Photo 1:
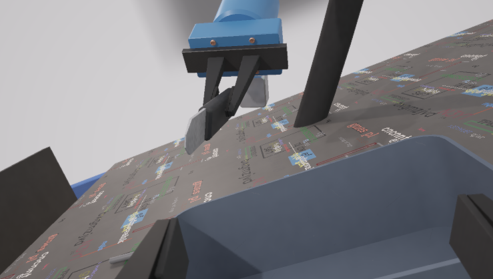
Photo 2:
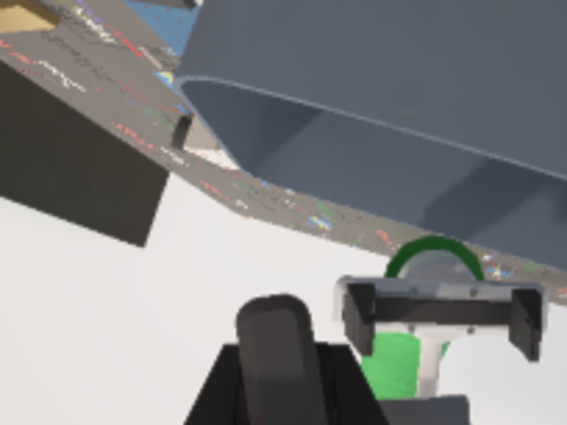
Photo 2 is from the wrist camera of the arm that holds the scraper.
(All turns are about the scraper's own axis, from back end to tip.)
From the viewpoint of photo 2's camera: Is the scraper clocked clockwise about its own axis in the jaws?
No
